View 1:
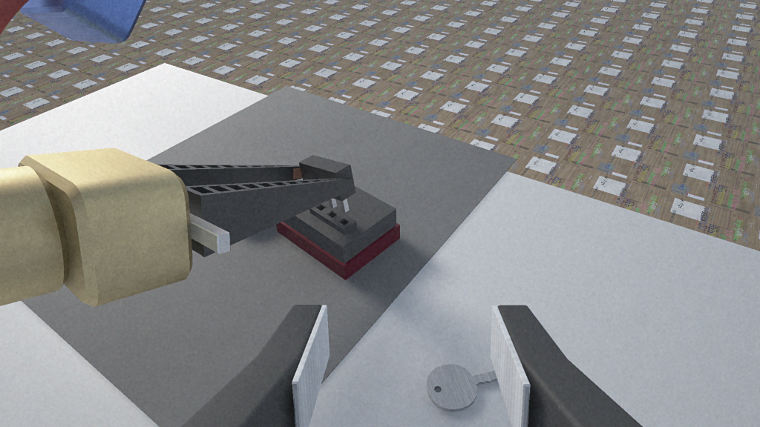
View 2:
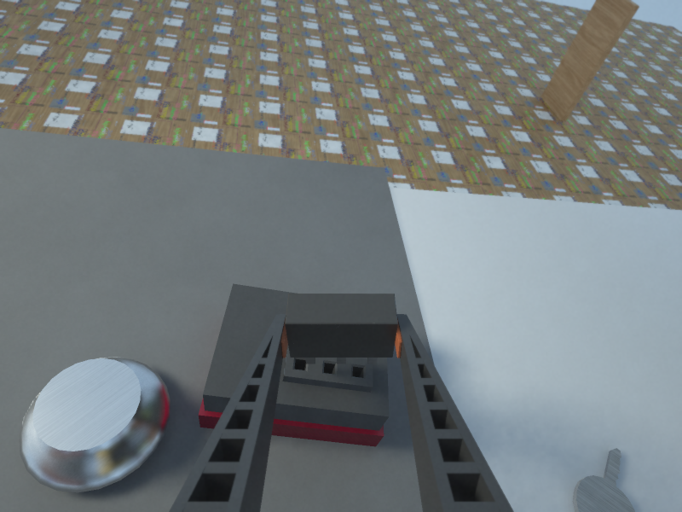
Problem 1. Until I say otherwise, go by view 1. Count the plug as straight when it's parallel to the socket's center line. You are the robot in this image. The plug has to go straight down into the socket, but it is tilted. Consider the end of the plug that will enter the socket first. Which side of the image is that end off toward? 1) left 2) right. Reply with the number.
2

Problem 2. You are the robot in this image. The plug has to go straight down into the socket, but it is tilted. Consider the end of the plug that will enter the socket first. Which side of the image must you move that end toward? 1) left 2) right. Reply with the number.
1

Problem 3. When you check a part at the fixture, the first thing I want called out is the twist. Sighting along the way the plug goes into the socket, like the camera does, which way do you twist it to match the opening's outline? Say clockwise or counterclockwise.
clockwise

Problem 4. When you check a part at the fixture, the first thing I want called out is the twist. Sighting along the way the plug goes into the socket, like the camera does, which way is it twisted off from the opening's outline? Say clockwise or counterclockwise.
counterclockwise

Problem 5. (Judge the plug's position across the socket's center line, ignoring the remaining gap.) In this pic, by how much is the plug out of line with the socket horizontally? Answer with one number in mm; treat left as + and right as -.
-1.3 mm

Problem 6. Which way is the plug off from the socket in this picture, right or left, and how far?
Right, 1.3 mm

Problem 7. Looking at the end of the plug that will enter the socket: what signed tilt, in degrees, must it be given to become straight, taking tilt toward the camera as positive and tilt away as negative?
-10°

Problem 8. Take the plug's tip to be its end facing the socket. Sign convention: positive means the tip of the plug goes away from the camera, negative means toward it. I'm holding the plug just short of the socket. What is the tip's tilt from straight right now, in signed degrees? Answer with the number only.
-10

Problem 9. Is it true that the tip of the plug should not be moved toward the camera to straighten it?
Yes

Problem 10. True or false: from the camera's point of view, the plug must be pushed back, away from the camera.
True
